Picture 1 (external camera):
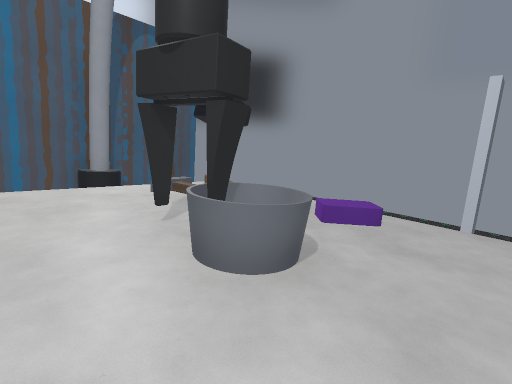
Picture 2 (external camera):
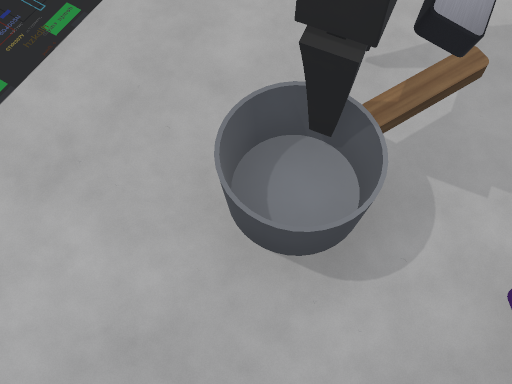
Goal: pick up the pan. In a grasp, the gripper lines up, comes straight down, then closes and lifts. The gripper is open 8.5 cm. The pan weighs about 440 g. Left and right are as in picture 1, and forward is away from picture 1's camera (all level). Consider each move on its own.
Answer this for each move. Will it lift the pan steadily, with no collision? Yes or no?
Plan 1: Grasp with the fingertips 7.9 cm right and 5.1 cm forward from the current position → No
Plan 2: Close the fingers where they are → Yes
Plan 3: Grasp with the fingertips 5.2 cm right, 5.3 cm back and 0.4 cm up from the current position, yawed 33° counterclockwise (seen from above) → Yes
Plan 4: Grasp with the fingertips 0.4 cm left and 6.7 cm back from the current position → No
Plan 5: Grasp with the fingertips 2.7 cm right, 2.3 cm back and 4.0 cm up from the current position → No
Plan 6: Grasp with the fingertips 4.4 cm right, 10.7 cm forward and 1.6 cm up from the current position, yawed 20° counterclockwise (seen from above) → No
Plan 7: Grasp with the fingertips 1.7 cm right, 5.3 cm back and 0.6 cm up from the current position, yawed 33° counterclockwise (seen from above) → Yes
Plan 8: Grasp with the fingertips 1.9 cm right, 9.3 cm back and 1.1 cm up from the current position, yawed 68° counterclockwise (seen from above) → Yes
